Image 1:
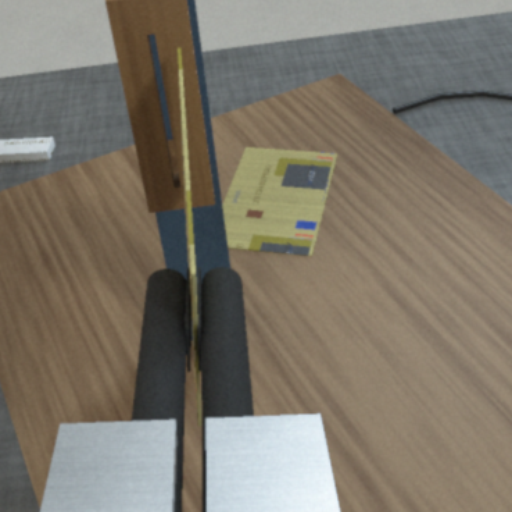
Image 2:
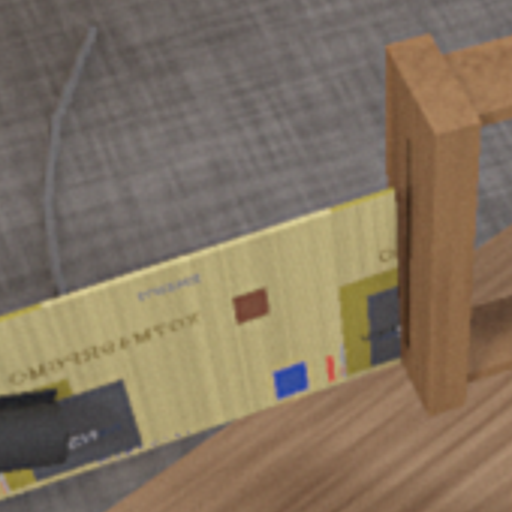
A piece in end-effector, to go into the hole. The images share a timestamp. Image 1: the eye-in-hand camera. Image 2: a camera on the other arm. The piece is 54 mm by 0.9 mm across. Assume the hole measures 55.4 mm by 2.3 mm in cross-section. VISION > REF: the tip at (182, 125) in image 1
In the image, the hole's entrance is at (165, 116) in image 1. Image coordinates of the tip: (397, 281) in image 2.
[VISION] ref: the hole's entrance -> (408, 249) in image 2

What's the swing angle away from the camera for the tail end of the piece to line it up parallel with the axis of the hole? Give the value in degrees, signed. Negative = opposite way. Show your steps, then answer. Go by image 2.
If it were straight, the piece would be seen about 76° from end-on
It's seen about 79° from end-on
Its tail end leans 79 - 76 = 3° away from the camera, so its tip points towards the camera
Answer: -3
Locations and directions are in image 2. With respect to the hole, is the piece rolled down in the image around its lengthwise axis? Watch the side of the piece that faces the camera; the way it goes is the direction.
Yes
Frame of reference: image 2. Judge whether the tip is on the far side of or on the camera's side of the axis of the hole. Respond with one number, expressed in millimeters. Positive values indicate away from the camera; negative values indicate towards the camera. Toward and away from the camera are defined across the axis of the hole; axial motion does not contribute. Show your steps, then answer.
Image 2: tip at (397, 281), hole at (408, 249)
Image 1: tip at (182, 125), hole at (165, 116)
Let g be the gap along the axis, d the offset away from image 2's camera, and s the offset downward in image 2
s ≈ 4.8 mm
In image 2 it looks 3.3 mm out along the axis: 0.97 g + 0.25 d = 3.3
In image 1 it looks 2.8 mm out along the axis: 0.53 g + 0.72 d + 0.45 s = 2.8
Solving: g = 3.9 mm, d = -2.0 mm
Answer: -2.0
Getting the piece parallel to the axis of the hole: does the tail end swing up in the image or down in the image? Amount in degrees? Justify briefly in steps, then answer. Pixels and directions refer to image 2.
Tip at (397, 281)
50 mm back along its center line: (132, 370)
If it were straight, that would be at (130, 361)
The difference has a component of 9.7 px down in the image
At about 5.74 px/mm, that's 9.7 / 5.74 = 1.7 mm
Its tail end leans asin(1.7 / 50) = 2° that way, so its tip points up in the image
Answer: Up, 2°
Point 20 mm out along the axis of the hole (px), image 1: (166, 153)
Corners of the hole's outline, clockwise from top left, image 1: (146, 35), (154, 34), (181, 186), (174, 187)
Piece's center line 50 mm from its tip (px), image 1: (189, 242)
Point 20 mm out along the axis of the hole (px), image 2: (303, 280)
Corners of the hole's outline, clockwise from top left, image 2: (406, 135), (411, 144), (409, 349), (404, 340)
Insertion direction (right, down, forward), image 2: [0.94, -0.30, 0.18]
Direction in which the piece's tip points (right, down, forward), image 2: [0.94, -0.33, 0.13]
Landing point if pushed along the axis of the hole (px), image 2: (418, 275)
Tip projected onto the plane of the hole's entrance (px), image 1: (182, 118)
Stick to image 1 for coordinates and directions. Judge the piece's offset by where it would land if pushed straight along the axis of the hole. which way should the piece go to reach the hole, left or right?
left
